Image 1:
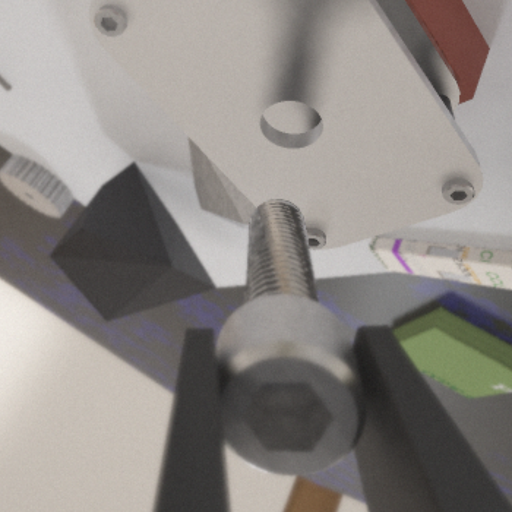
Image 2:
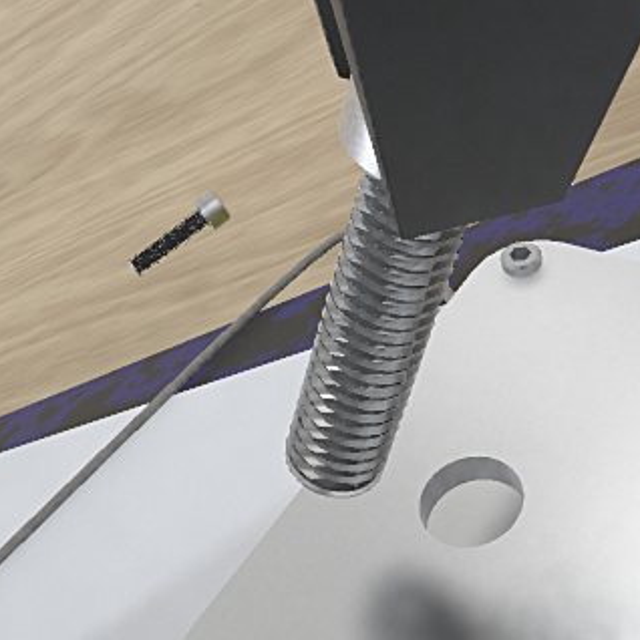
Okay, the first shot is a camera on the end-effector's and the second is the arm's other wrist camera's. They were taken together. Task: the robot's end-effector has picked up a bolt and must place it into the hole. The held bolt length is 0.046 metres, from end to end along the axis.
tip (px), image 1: (277, 224)
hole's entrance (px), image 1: (291, 125)
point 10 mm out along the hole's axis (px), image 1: (287, 164)
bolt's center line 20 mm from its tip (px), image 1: (280, 282)
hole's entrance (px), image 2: (471, 500)
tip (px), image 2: (333, 460)
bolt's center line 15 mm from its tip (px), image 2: (369, 345)
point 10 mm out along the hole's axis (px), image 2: (453, 439)
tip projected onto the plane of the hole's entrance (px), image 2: (365, 540)
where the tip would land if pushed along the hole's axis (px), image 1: (282, 171)

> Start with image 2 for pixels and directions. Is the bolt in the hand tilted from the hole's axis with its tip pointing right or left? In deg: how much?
27 deg left

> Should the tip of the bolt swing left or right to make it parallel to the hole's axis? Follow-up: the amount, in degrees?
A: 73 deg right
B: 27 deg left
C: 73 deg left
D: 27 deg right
D

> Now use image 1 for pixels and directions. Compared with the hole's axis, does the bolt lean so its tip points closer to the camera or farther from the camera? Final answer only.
farther
